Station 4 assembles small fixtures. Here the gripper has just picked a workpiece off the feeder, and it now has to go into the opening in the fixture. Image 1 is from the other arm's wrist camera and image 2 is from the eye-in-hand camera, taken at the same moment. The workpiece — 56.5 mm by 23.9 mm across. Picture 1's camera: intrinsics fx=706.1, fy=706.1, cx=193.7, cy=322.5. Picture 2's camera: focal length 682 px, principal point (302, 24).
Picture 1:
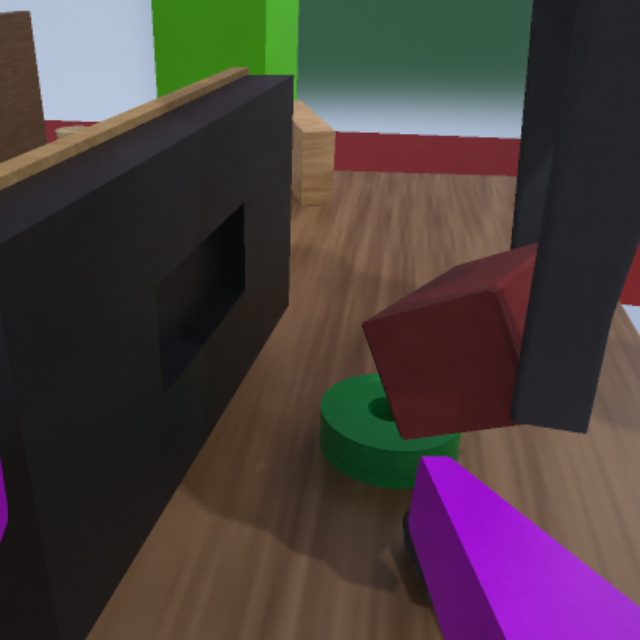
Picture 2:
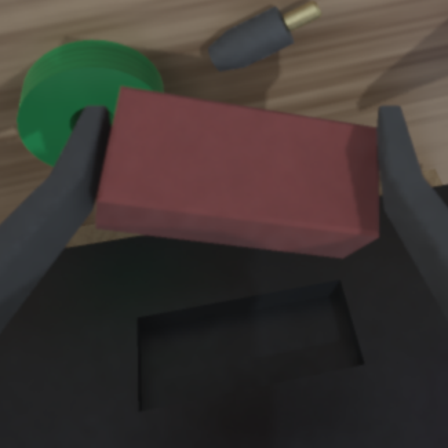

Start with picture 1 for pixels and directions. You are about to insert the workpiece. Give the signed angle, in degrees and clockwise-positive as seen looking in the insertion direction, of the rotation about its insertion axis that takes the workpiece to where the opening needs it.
-12°

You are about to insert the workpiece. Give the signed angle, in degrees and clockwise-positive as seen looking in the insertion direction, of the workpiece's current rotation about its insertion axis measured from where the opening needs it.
+12°

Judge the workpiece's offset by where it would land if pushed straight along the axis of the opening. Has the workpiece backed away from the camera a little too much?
Yes

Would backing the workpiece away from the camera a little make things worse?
Yes

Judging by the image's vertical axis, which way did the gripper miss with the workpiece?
Down

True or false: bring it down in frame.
False

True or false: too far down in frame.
True

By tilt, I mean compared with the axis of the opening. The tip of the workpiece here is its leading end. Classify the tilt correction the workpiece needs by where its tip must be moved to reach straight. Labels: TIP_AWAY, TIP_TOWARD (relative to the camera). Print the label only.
TIP_TOWARD

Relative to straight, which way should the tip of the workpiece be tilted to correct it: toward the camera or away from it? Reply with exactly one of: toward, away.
toward

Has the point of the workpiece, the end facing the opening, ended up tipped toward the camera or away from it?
Away from it

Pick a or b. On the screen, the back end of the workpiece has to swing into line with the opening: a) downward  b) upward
a

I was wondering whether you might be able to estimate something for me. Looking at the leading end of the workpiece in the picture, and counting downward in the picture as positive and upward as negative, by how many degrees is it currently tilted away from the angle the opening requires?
+20°

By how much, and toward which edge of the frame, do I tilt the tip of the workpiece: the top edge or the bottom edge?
20° toward the top edge
